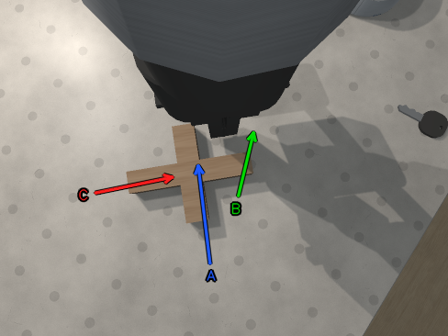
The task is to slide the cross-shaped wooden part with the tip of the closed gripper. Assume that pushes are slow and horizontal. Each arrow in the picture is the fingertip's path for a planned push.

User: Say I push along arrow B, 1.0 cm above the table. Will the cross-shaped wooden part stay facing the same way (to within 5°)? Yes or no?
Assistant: No
